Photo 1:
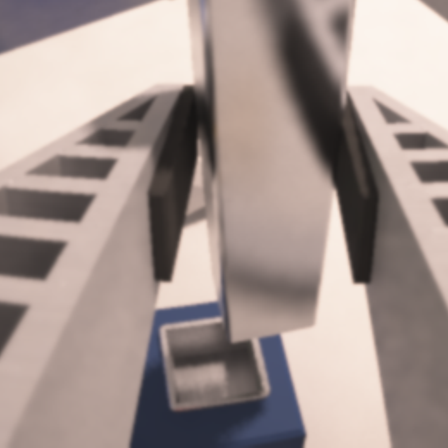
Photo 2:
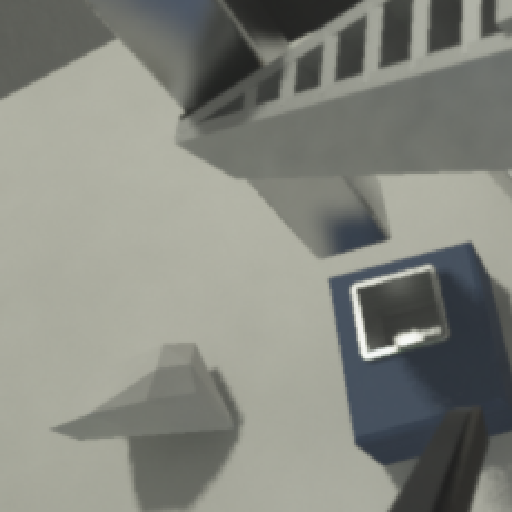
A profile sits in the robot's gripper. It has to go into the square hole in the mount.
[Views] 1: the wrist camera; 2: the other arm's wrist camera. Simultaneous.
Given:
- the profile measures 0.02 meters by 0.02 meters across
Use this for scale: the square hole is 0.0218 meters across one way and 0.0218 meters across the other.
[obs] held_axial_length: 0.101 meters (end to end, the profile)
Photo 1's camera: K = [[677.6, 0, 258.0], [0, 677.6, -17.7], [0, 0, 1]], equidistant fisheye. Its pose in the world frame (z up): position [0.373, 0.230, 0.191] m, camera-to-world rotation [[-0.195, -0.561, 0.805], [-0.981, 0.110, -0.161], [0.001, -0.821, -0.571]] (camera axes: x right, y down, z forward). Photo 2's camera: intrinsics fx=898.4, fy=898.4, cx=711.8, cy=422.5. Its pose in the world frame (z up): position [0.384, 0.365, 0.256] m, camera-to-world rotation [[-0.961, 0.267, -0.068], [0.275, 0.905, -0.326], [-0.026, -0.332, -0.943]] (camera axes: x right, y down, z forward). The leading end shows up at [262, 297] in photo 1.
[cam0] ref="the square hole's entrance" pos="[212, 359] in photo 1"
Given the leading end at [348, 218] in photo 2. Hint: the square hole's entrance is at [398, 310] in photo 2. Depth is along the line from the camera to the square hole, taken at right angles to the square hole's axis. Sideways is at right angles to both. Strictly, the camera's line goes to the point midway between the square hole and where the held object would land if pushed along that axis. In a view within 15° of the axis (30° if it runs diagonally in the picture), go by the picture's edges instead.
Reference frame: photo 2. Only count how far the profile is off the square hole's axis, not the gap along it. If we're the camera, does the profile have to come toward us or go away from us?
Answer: toward us
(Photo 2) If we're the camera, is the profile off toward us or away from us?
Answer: away from us
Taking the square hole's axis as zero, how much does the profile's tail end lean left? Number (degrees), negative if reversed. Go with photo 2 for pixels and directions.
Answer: 1
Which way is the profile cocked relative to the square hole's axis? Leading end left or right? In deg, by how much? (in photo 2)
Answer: Right, 1°
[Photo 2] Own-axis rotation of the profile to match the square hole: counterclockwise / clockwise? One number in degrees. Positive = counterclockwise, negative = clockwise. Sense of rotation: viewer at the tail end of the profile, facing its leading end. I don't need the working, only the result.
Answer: -1
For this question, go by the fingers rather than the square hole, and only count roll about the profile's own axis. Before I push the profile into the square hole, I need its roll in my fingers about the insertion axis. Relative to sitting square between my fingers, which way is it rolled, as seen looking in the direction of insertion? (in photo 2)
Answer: Counterclockwise
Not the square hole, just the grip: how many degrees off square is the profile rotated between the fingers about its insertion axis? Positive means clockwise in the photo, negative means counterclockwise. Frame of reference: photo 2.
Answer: -13°
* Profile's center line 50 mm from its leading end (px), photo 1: [263, 152]
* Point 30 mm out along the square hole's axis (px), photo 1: [205, 307]
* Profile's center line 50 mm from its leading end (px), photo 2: [248, 88]
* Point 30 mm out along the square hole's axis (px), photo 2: [357, 258]
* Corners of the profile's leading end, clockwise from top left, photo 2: [304, 197], [378, 177], [392, 239], [316, 261]
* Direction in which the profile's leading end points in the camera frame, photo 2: [0.04, 0.33, 0.94]
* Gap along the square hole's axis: 29.4 mm
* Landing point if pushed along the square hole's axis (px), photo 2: [389, 273]
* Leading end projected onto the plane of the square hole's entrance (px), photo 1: [262, 349]
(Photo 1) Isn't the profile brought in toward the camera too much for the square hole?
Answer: No
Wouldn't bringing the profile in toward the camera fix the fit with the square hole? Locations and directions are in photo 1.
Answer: Yes
